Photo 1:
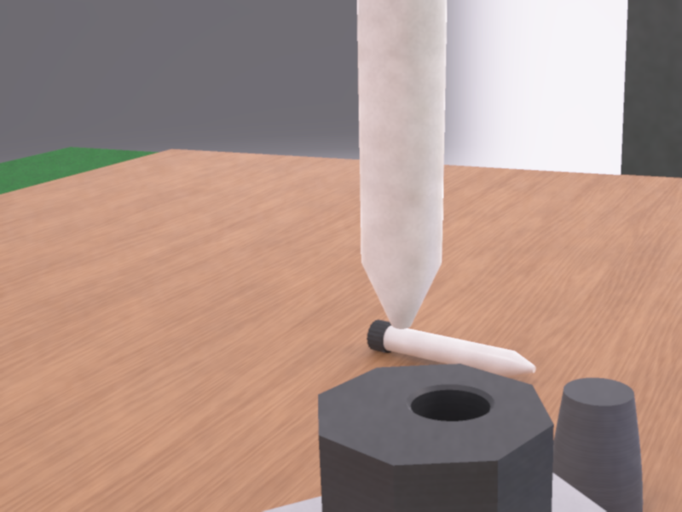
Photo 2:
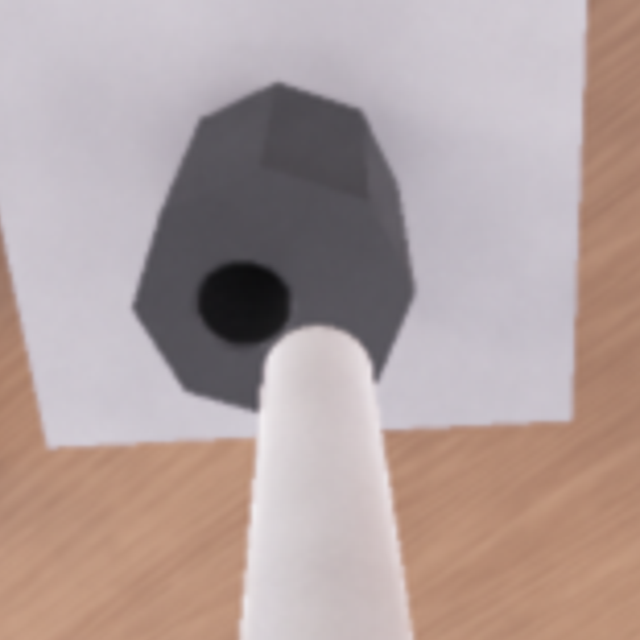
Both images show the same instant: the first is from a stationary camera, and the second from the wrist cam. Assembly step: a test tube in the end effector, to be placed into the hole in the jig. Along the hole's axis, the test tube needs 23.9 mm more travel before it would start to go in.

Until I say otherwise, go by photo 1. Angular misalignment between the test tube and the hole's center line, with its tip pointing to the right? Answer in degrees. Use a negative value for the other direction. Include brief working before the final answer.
Tip at [401, 324]
50 mm back along its center line: [401, 100]
If it were straight, that would be at [396, 95]
The difference has a component of 6.0 px to the right
At about 4.95 px/mm, that's 6.0 / 4.95 = 1.2 mm
Its rear end leans asin(1.2 / 50) = 1° that way, so its tip points to the left
=> -1

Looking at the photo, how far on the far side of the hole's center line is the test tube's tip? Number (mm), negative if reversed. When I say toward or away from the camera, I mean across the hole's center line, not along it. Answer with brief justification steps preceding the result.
Photo 1: tip at [401, 324], hole at [450, 402]
Photo 2: tip at [316, 339], hole at [244, 306]
Let g be the gap along the axis, d the offset away from photo 1's camera, and s the offset to the right in photo 1
s ≈ -10.9 mm
In photo 1 it looks 16.6 mm out along the axis: 0.91 g + 0.42 d + 0.01 s = 16.6
In photo 2 it looks 3.5 mm out along the axis: 0.47 g + 0.85 d - 0.21 s = 3.5
Solving: g = 23.8 mm, d = -11.7 mm
=> -11.7

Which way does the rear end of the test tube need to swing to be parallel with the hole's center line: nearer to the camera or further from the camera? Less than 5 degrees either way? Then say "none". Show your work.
If it were straight, the test tube would be seen about 70° from end-on
It's seen about 63° from end-on
Its rear end leans 70 - 63 = 7° nearer to the camera, so its tip points further from the camera
=> further

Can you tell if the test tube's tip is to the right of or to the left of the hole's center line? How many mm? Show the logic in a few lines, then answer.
Tip at [401, 324], hole at [450, 402]
Gap along the axis ≈ 23.9 mm
Pushed straight in, it lands at [403, 424]
Its miss has a component of 47.1 px to the left
Scale that way ≈ 4.34 px/mm
Offset = 47.1 / 4.34 = 10.9 mm
=> left, 10.9 mm
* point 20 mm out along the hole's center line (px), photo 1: [449, 322]
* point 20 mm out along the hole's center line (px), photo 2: [234, 358]
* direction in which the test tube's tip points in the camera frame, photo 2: [-0.03, -0.28, 0.96]
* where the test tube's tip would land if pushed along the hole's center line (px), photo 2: [318, 278]
